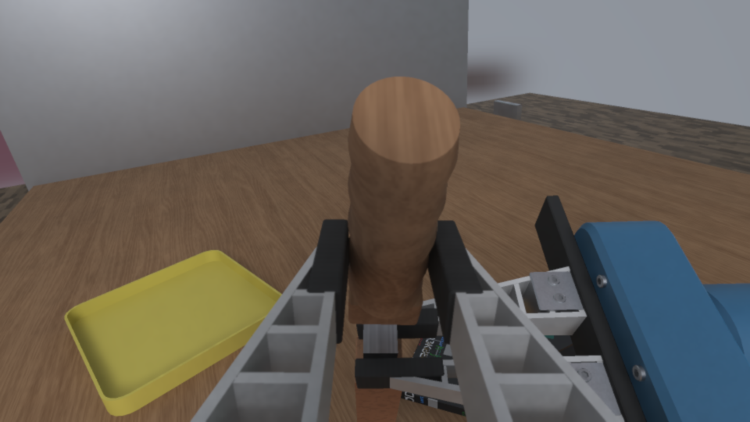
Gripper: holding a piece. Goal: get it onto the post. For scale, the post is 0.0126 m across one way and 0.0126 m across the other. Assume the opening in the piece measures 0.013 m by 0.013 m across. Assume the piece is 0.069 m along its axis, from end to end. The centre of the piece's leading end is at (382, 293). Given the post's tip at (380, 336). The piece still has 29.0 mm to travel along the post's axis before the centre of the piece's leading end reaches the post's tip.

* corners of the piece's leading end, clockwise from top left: (350, 264), (413, 266), (417, 325), (348, 324)
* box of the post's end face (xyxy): [363, 320, 397, 353]
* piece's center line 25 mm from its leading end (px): (388, 248)
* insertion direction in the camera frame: [-0.02, 0.65, 0.76]
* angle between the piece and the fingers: 65.4°
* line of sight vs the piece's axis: 29.0°
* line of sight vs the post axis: 23.5°
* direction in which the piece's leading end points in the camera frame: [-0.05, 0.64, 0.76]
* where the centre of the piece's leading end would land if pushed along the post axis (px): (380, 332)
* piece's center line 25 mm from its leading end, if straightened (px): (385, 248)

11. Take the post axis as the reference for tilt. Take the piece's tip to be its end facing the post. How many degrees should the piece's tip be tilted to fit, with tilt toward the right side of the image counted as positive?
2.0°

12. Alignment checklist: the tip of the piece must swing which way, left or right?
right

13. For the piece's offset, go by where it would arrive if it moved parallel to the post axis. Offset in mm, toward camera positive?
-2 mm

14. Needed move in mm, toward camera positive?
2 mm

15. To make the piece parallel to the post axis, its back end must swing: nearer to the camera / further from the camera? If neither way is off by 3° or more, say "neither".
neither

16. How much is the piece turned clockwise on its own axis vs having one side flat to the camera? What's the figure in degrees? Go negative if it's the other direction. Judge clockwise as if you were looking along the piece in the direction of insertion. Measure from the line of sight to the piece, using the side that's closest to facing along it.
-7.5

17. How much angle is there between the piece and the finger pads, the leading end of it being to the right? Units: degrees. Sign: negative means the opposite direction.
-2.0
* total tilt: 2.0°
